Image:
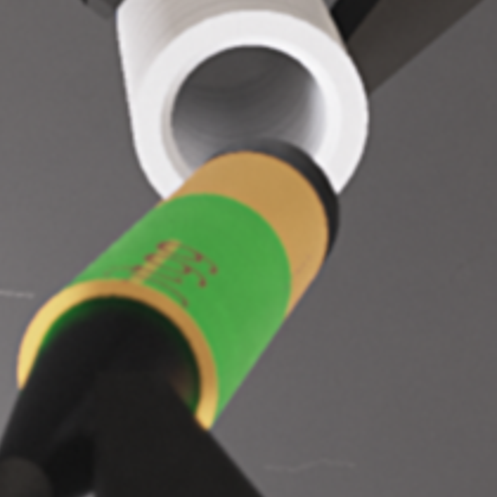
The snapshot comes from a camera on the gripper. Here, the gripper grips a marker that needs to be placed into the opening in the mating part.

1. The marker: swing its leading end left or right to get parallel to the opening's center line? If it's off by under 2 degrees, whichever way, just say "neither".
left
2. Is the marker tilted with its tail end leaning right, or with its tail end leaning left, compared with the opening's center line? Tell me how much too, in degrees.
13.5 degrees left
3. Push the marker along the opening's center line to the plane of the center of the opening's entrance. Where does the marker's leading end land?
(244, 136)
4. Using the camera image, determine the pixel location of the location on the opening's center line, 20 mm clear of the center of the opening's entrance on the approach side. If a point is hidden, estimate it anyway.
(270, 188)
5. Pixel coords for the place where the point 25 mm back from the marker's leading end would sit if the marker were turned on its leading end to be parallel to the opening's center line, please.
(296, 313)
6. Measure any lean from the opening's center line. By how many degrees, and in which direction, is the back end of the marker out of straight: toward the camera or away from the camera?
14.0°, toward the camera
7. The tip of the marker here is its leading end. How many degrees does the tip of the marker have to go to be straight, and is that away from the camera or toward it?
14.0°, toward the camera
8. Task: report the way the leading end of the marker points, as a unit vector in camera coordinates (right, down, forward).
[0.27, -0.09, 0.96]
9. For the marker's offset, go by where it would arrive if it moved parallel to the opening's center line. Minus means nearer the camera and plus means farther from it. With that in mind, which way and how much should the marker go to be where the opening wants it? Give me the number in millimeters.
-1.3 mm
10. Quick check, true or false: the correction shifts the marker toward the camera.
True
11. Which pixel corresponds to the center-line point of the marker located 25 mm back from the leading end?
(215, 267)
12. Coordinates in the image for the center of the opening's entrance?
(250, 122)
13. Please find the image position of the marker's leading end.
(266, 210)
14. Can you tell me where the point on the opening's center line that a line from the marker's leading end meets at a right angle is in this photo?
(272, 195)
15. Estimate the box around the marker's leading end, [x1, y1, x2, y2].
[201, 145, 331, 274]
